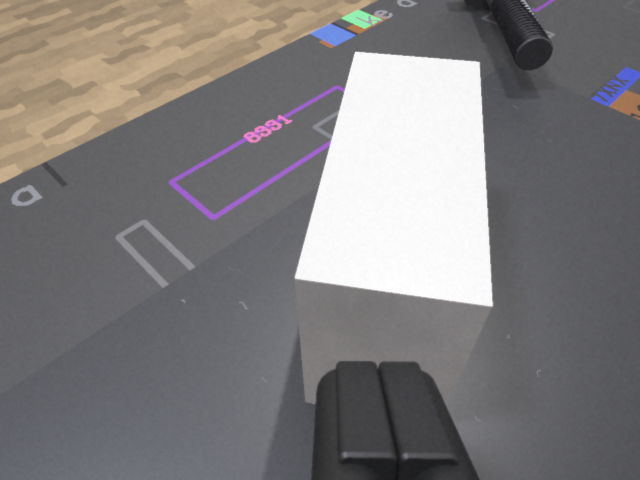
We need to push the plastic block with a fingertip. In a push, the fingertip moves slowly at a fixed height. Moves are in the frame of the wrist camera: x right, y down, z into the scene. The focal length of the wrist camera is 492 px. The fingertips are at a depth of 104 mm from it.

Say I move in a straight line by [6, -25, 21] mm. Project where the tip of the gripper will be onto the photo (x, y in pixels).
[390, 284]

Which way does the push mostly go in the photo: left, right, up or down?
up

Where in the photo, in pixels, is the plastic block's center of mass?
[394, 228]

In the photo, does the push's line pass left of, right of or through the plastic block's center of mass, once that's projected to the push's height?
Through it

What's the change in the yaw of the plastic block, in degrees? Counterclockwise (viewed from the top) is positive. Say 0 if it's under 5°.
0
